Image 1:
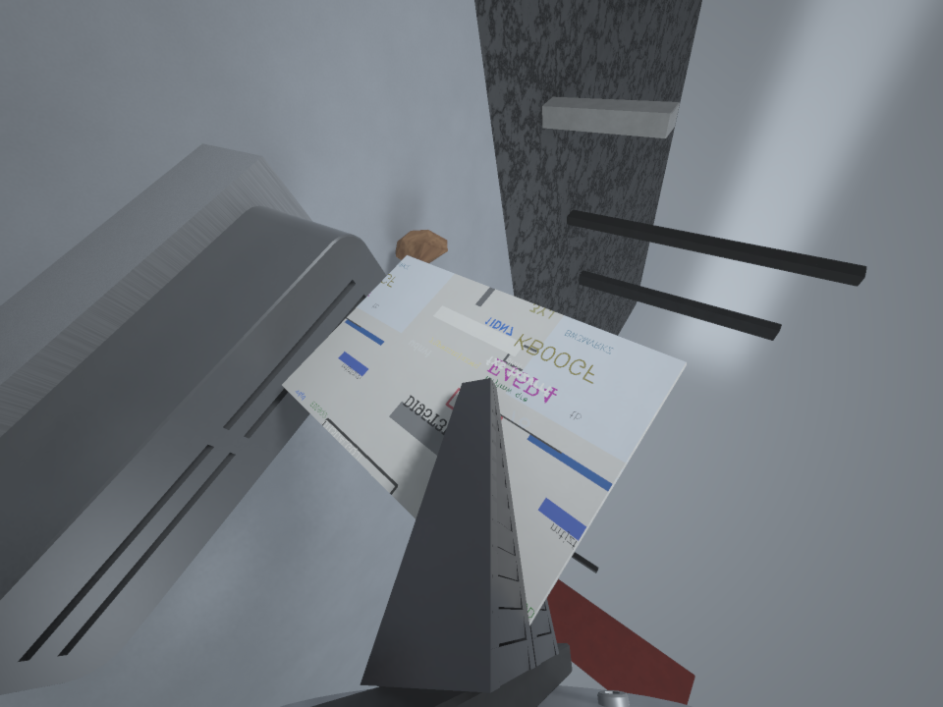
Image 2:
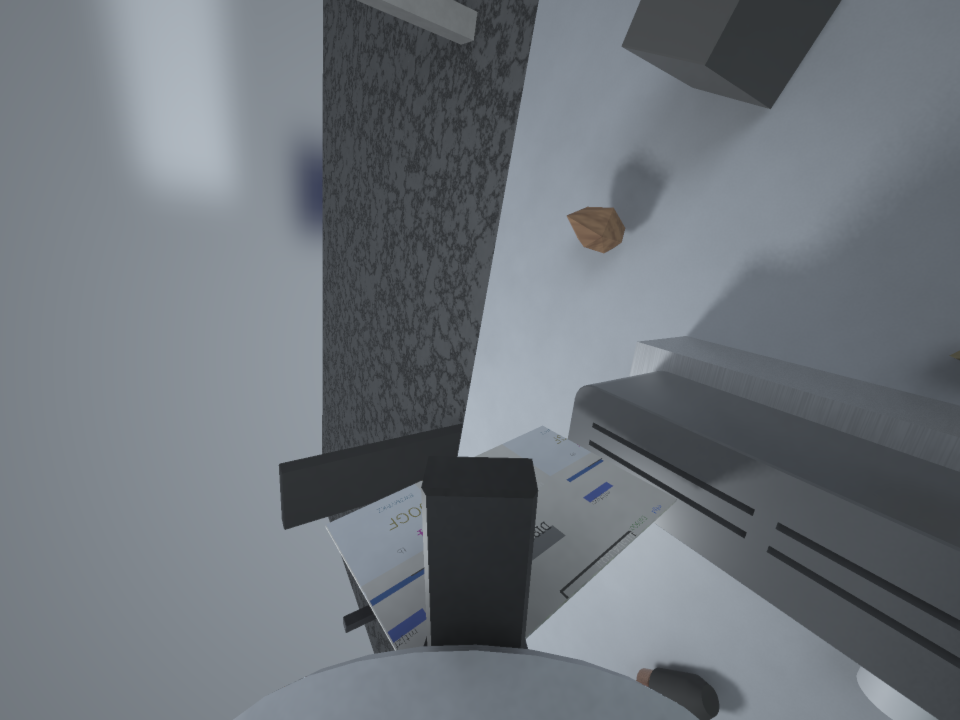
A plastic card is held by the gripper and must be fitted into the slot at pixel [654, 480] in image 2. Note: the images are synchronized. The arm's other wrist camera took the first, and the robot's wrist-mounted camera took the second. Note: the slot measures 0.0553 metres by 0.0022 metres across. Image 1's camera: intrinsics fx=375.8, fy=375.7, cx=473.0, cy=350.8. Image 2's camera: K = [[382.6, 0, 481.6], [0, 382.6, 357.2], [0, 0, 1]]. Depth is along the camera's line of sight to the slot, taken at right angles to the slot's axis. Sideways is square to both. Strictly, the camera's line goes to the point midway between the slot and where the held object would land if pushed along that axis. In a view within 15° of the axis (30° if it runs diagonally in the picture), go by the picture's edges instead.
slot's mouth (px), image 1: (295, 349)
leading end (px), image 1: (348, 316)
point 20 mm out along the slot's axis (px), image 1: (338, 375)
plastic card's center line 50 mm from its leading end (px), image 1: (466, 389)
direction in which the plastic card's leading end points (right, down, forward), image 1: [-0.73, -0.38, 0.57]
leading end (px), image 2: (600, 457)
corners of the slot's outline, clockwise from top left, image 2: (590, 439), (746, 531), (743, 538), (589, 444)
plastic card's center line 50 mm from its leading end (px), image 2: (492, 523)
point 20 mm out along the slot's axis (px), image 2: (615, 498)
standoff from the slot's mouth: 7.1 mm
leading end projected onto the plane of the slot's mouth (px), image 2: (613, 453)
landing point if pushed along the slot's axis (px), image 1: (333, 309)
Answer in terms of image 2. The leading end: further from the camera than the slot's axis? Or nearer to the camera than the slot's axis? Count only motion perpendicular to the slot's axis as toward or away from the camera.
further
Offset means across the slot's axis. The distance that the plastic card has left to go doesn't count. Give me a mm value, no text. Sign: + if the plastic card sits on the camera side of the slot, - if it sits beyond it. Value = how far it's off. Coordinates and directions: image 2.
-10.3
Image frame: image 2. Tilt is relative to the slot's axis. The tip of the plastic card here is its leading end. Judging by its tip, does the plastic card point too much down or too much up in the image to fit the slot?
up
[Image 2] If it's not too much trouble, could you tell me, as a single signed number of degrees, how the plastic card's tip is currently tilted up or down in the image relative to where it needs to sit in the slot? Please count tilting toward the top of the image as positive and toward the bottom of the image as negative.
+7°
